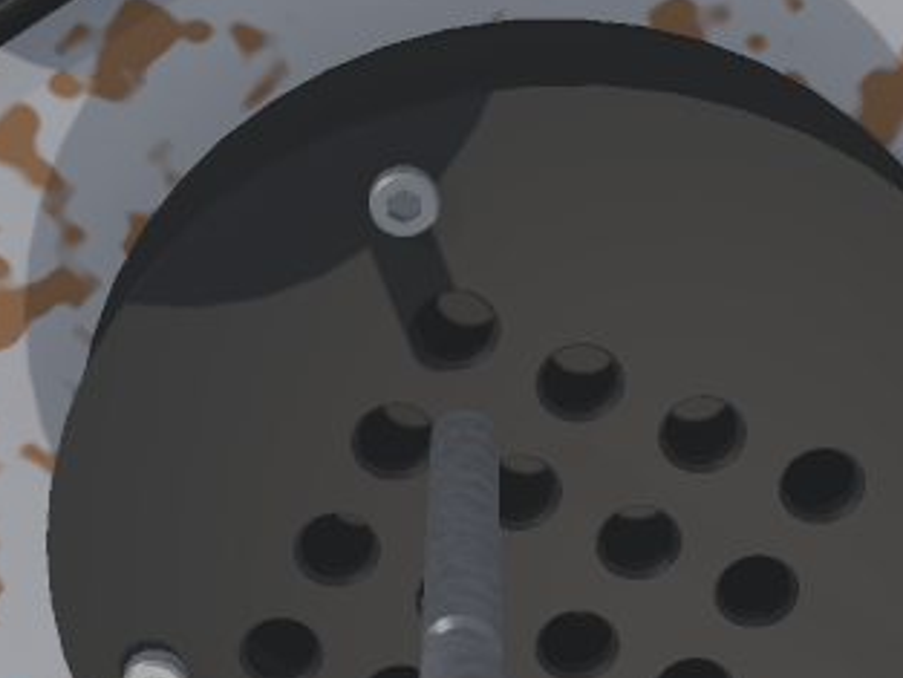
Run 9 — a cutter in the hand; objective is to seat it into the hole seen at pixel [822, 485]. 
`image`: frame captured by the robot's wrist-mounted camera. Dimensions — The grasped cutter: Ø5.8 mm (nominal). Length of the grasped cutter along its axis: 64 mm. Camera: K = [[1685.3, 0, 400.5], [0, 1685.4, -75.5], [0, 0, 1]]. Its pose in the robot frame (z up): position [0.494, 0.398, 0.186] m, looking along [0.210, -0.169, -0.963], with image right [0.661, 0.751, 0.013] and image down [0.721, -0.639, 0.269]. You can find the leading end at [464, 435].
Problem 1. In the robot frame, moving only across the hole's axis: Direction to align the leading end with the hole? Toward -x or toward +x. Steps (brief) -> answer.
Move to the right ≈ 29.8 mm, along [0.44, 0.90, 0.00]
Move away from the viewer ≈ 18.1 mm, along [0.90, -0.44, 0.00]
x: 29.8 × 0.44 + 18.1 × 0.9 = 29.4 mm
Final answer: +x

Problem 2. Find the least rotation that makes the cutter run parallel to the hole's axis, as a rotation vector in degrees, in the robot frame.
[-2, 3, 0]

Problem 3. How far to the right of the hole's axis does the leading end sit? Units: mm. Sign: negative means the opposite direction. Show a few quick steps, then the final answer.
Leading end at [464, 435], hole at [822, 485]
Gap along the axis ≈ 6.3 mm
Pushed straight in, it lands at [461, 396]
Its miss has a component of 325.7 px to the left
Scale that way ≈ 10.92 px/mm
Offset = 325.7 / 10.92 = 29.8 mm
Final answer: -29.8

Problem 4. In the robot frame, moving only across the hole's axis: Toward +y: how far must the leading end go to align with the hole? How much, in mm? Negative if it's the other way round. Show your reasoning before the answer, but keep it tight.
Move to the right ≈ 29.8 mm, along [0.44, 0.90, 0.00]
Move away from the viewer ≈ 18.1 mm, along [0.90, -0.44, 0.00]
y: 29.8 × 0.9 + 18.1 × -0.44 = 18.9 mm
Final answer: +18.9

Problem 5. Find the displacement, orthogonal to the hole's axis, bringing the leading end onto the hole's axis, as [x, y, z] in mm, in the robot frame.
[29.3, 18.9, 0.0]

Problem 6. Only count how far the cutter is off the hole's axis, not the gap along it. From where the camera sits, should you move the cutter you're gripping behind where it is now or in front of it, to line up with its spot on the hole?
Behind

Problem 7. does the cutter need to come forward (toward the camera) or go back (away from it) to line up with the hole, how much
back, 18.1 mm

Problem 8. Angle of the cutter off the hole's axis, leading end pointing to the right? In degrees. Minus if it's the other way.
+3

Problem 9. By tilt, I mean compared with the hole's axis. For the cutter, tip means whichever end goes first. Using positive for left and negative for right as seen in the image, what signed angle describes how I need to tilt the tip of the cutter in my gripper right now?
3°
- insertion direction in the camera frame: [-0.01, -0.27, 0.96]
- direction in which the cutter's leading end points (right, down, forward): [0.04, -0.25, 0.97]
